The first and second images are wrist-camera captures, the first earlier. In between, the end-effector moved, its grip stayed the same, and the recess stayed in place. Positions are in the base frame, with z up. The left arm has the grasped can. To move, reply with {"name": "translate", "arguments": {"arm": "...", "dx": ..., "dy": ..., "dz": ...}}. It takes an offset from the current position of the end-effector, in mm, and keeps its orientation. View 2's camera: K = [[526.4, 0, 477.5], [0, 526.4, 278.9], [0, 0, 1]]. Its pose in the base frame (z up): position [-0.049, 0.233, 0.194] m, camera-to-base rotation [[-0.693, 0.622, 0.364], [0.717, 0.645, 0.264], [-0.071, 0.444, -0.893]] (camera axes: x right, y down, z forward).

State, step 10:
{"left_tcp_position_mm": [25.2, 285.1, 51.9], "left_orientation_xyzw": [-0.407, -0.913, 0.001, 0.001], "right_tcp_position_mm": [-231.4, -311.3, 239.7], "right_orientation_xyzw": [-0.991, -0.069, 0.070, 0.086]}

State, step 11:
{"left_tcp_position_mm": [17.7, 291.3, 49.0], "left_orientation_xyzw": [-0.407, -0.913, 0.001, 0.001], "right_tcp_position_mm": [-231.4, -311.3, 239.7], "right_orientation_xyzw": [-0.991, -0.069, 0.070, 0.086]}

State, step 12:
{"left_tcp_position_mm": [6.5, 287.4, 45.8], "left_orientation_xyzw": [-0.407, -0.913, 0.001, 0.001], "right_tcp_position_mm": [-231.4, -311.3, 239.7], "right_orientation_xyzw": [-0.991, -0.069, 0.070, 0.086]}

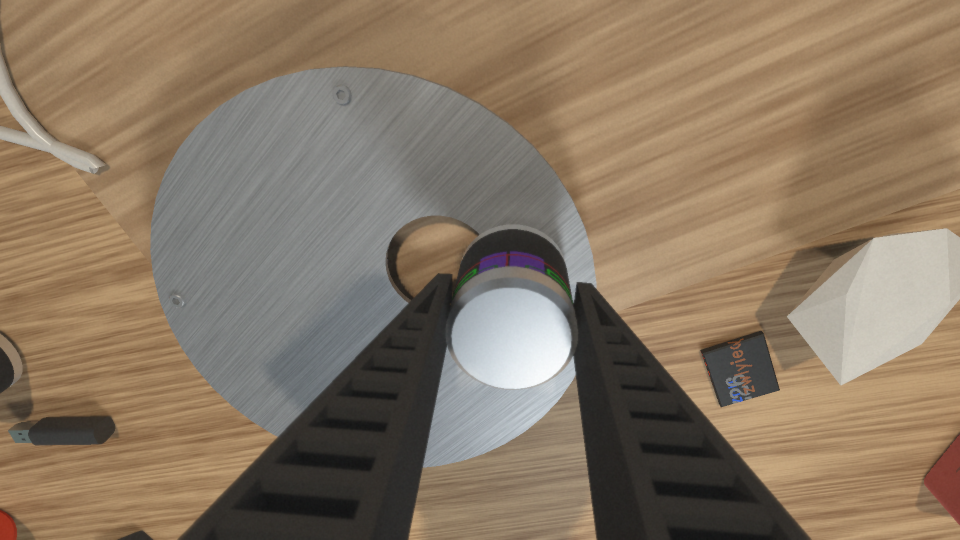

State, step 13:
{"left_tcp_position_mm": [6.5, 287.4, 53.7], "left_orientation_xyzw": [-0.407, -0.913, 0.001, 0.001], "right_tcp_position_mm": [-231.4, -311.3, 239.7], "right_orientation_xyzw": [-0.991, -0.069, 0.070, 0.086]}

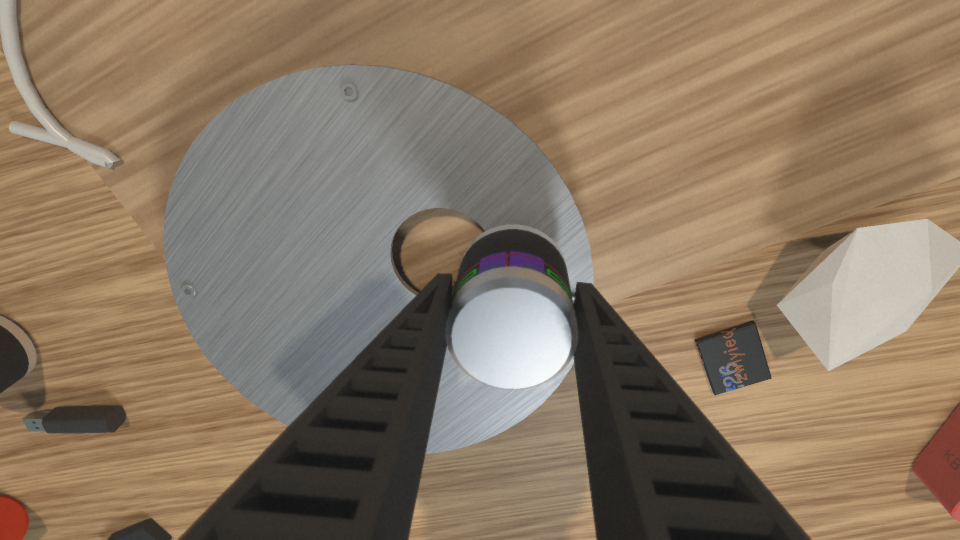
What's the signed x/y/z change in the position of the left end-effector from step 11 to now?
[-11.2, -3.9, 4.7]
